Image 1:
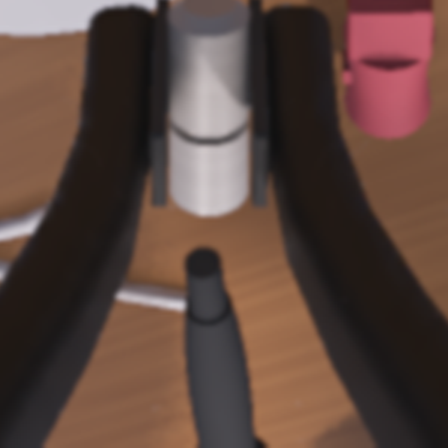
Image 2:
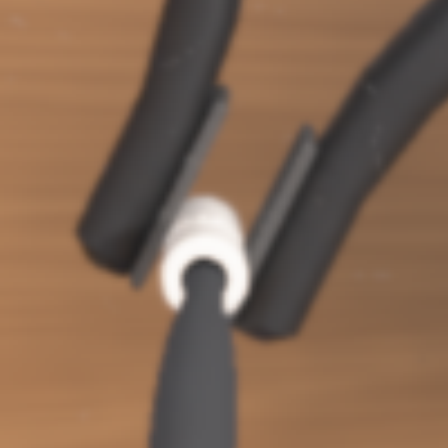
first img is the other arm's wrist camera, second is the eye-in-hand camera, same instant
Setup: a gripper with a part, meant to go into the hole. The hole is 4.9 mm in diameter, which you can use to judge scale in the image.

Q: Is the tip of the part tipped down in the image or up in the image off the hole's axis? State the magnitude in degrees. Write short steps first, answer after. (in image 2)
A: Tip at [204, 284]
20 mm back along its center line: [196, 392]
If it were straight, that would be at [206, 333]
The difference has a component of 61.3 px down in the image
At about 11.15 px/mm, that's 61.3 / 11.15 = 5.5 mm
Its tail end leans asin(5.5 / 20) = 16° that way, so its tip points up in the image
Answer: Up, 16°

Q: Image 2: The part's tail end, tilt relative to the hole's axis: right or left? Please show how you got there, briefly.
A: Tip at [204, 284]
20 mm back along its center line: [196, 392]
If it were straight, that would be at [206, 333]
The difference has a component of 10.3 px left
At about 11.46 px/mm, that's 10.3 / 11.46 = 0.9 mm
Its tail end leans asin(0.9 / 20) = 3° that way, so its tip points right
Answer: Left

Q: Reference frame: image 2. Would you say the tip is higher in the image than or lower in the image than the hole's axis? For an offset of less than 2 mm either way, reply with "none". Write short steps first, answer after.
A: Tip at [204, 284], hole at [204, 280]
Gap along the axis ≈ 8.5 mm
Pushed straight in, it lands at [203, 265]
Its miss has a component of 14.3 px up in the image
Scale that way ≈ 10.01 px/mm
Offset = 14.3 / 10.01 = 1.4 mm
Answer: none
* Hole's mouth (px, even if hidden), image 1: [209, 191]
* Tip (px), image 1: [202, 262]
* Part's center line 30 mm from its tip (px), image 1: [222, 405]
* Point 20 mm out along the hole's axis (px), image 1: [209, 335]
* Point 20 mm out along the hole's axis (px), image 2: [206, 326]
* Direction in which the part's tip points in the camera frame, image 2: [0.06, -0.43, 0.90]
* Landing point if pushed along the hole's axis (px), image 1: [202, 199]
